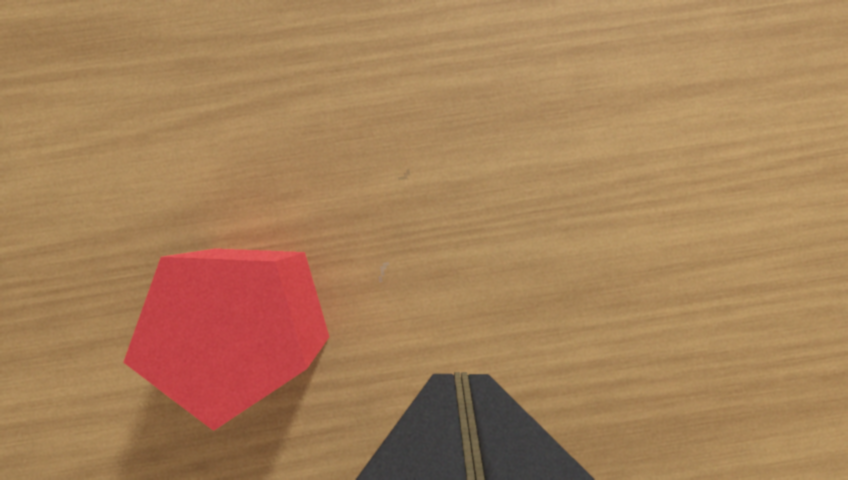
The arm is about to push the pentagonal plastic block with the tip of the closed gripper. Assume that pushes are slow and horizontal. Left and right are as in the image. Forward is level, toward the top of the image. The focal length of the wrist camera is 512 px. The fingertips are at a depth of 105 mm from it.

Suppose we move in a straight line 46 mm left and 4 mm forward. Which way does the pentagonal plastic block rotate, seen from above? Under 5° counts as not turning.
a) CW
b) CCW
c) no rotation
a

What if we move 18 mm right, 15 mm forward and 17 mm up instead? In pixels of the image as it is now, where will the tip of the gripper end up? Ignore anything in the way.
(575, 335)

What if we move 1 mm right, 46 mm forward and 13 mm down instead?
(457, 169)
